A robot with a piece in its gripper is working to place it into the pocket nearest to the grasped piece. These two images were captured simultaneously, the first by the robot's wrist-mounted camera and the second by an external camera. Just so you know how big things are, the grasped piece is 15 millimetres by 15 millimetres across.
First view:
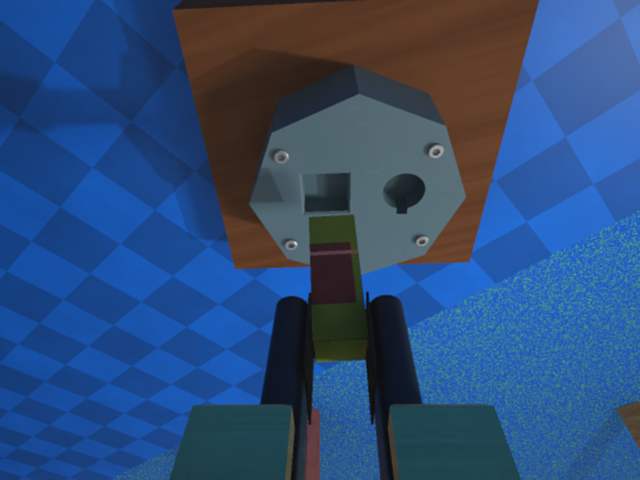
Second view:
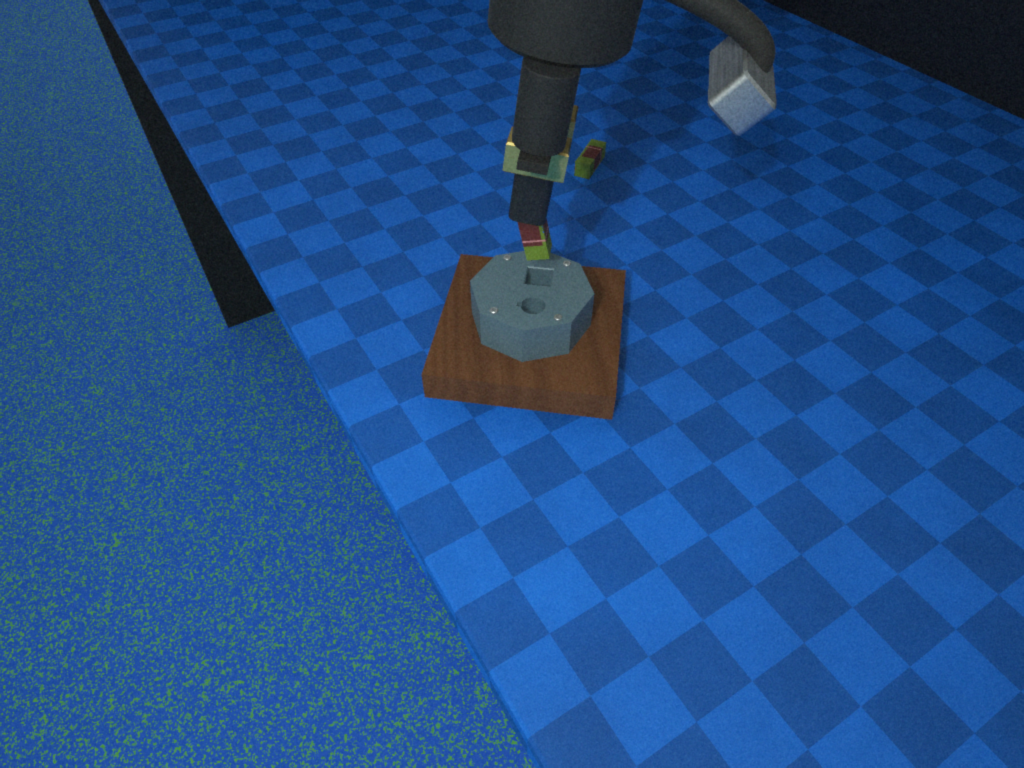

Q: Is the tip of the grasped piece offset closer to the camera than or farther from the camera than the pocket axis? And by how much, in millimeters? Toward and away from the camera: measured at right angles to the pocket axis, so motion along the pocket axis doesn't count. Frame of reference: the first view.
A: 0.0 mm
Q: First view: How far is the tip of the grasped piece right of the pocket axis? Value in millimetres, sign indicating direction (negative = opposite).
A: 1.9
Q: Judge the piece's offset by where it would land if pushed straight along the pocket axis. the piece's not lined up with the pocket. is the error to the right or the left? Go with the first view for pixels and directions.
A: to the right
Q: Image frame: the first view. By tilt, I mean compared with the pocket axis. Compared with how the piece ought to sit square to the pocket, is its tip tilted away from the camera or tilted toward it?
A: Toward it
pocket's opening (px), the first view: (325, 194)
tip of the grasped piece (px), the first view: (331, 229)
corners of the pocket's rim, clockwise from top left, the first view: (301, 175), (348, 174), (348, 211), (304, 213)
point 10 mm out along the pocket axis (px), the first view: (325, 209)
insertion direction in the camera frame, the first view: [0.00, -0.65, 0.76]
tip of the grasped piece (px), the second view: (539, 252)
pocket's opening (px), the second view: (539, 276)
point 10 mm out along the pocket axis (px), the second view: (539, 264)
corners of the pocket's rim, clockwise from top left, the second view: (528, 266), (553, 269), (550, 285), (524, 283)
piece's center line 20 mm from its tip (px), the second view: (534, 228)
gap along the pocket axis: 21.6 mm
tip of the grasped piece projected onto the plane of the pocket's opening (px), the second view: (538, 278)
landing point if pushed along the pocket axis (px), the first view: (330, 194)
